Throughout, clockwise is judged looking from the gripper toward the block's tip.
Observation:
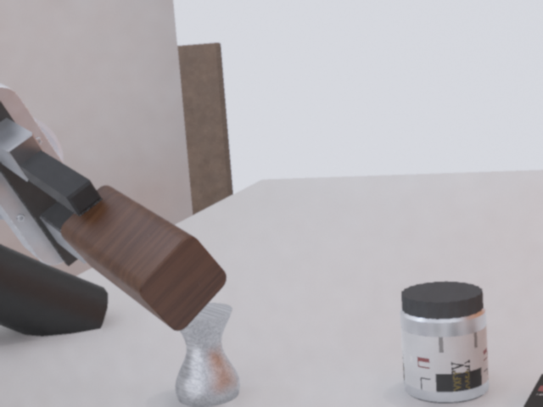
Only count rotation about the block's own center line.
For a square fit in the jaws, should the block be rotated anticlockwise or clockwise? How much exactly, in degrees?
Anticlockwise, 9°

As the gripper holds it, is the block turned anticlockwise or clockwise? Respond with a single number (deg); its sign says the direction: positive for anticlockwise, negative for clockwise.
-9

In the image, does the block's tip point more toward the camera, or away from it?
Toward
